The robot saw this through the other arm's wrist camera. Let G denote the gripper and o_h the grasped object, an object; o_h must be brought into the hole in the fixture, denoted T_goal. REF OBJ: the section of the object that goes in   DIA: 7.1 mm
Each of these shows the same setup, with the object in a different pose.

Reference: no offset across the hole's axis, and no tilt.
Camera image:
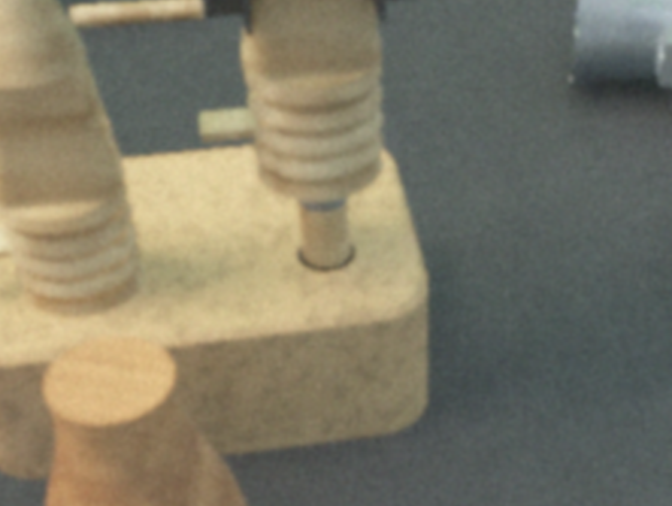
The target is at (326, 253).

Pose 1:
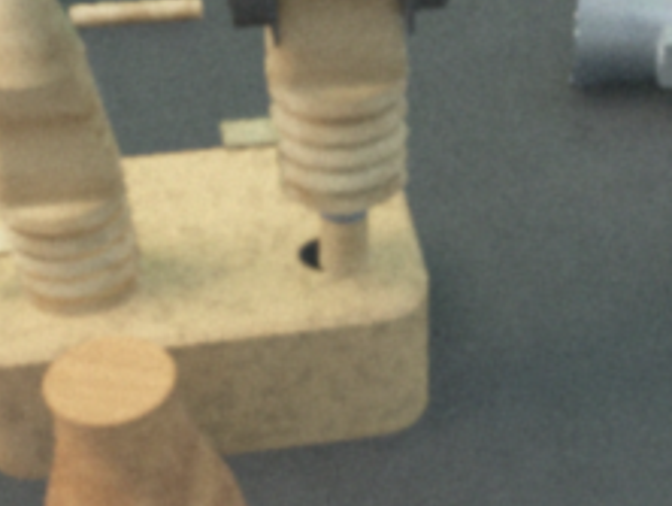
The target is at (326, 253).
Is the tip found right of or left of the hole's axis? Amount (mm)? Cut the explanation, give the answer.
Right, 2.7 mm
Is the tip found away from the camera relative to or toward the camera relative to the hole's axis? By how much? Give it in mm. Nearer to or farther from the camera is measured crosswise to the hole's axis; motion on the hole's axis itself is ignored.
Toward, 3.0 mm
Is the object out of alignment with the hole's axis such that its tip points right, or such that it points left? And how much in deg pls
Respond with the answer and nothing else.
Left, 1°
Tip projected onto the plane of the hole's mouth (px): (346, 265)

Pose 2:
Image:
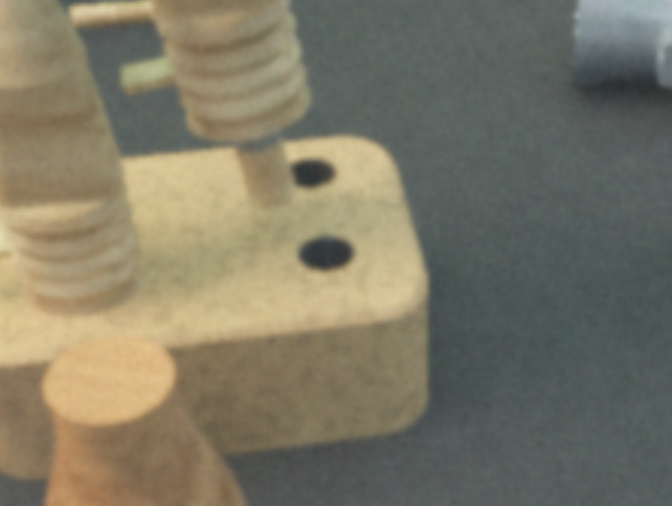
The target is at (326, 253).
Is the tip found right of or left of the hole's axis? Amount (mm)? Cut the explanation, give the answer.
Left, 7.2 mm
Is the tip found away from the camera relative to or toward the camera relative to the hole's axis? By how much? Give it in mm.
Away, 8.9 mm
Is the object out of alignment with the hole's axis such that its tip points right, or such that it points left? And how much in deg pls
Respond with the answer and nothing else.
Right, 7°
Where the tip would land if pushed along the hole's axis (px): (274, 220)

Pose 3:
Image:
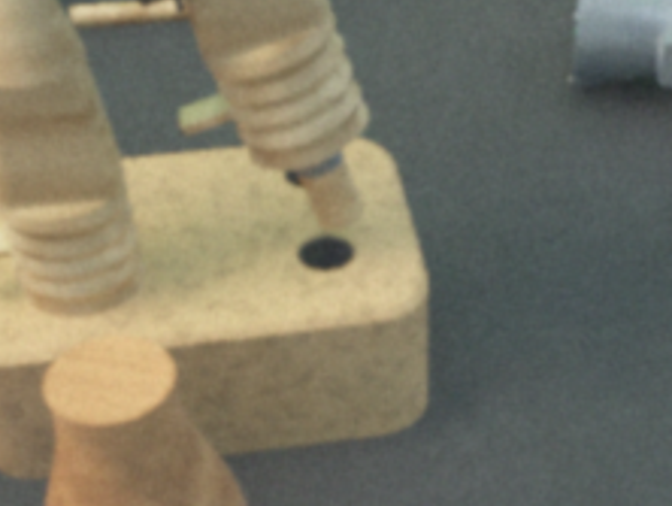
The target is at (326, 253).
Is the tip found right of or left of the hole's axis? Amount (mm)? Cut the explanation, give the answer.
Right, 2.6 mm
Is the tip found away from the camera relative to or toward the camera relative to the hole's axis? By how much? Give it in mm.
Away, 4.6 mm
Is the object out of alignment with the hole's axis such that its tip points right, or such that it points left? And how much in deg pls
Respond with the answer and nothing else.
Right, 16°
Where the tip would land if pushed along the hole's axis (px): (342, 233)

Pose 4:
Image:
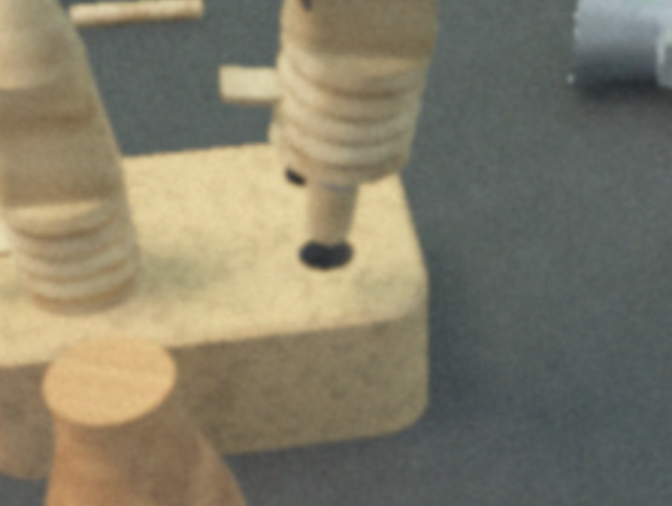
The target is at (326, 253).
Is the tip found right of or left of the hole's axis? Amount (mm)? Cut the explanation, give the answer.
Right, 0.4 mm
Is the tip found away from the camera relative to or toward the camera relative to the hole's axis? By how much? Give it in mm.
Toward, 8.0 mm
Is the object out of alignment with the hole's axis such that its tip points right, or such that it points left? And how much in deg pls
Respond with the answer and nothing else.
Left, 10°
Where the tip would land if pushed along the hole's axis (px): (331, 287)

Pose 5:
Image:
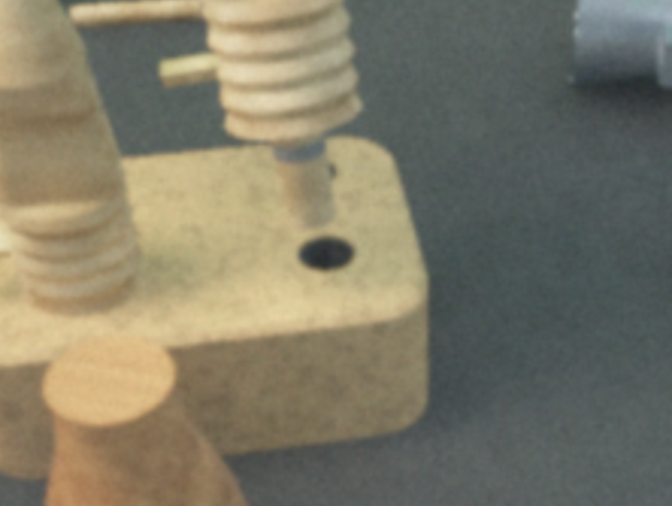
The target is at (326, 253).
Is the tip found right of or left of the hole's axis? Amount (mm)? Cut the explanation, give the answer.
Left, 1.7 mm
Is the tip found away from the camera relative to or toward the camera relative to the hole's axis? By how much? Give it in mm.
Toward, 7.0 mm
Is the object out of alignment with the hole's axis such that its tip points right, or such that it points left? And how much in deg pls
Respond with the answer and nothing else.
Right, 5°
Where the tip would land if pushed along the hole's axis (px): (317, 284)
